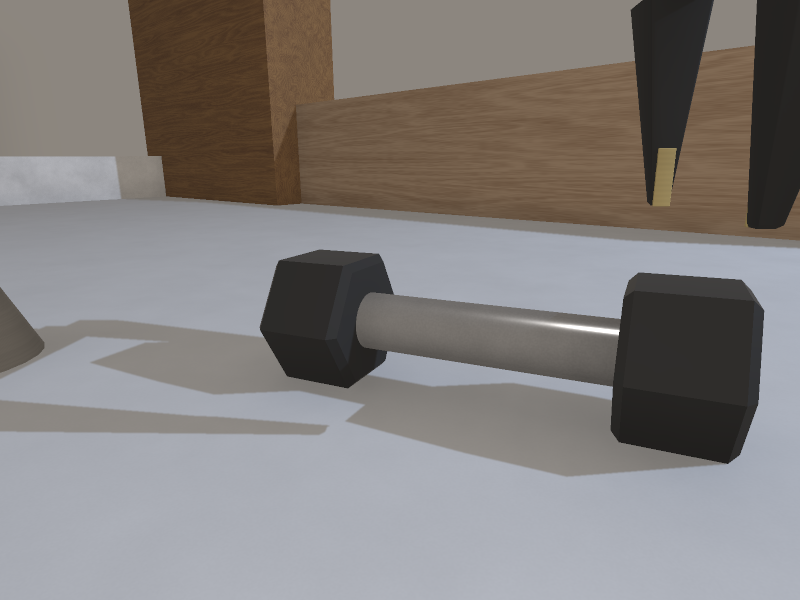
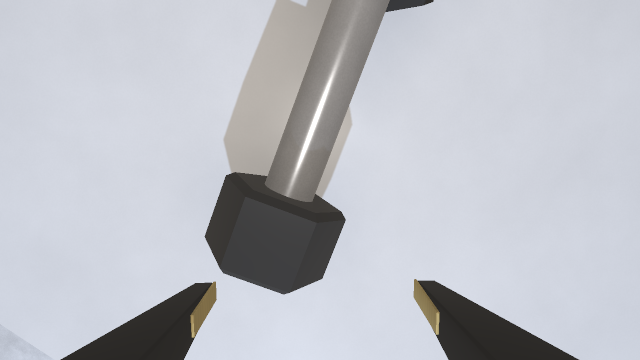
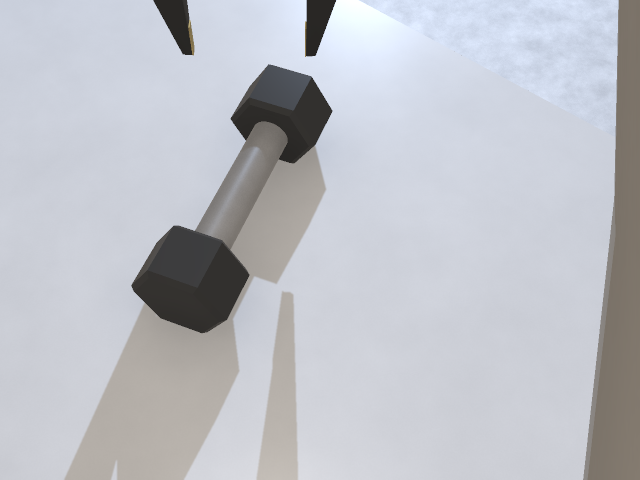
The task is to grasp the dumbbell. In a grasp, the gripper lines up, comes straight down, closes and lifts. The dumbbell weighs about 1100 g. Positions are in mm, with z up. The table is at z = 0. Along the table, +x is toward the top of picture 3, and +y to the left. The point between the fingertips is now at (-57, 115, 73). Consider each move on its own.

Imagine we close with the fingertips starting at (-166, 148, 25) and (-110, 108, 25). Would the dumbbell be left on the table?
Yes.

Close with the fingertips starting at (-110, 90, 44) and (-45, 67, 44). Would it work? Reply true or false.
false

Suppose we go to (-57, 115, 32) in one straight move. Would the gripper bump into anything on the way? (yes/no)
yes

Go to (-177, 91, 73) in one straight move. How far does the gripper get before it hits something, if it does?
All the way

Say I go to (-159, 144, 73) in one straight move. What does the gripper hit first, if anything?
Nothing
